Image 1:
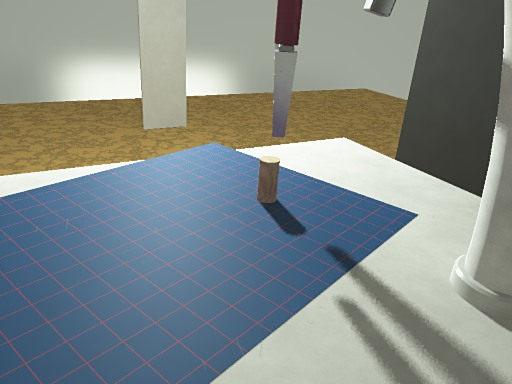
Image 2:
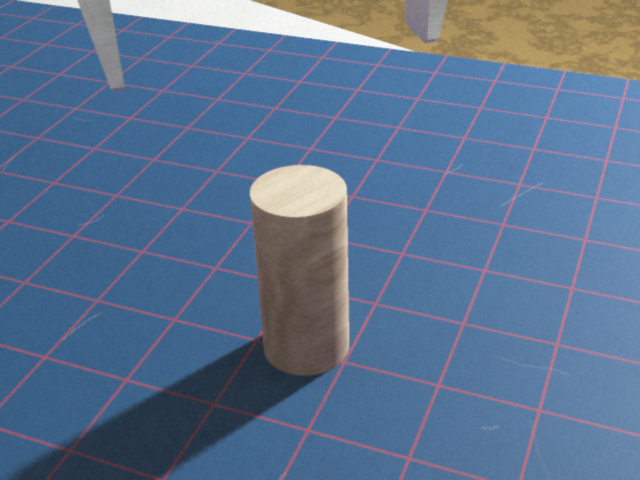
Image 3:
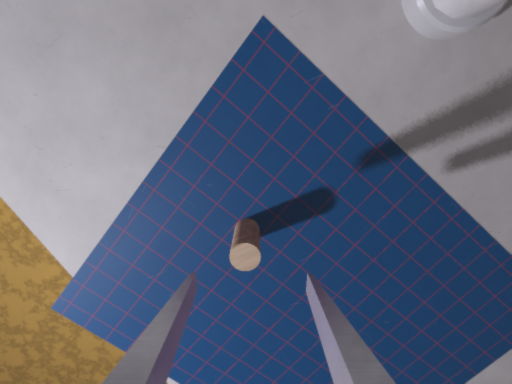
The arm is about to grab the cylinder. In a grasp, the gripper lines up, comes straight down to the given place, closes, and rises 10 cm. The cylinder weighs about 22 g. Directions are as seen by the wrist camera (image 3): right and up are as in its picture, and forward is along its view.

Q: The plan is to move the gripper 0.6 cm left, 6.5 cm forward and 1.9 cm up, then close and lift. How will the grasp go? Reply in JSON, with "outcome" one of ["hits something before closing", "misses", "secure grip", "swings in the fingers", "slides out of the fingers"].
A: {"outcome": "secure grip"}

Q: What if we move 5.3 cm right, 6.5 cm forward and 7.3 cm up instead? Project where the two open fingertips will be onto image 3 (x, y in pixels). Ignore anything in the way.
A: (267, 181) and (346, 182)

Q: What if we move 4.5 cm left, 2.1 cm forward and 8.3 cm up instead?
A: (146, 166) and (244, 167)
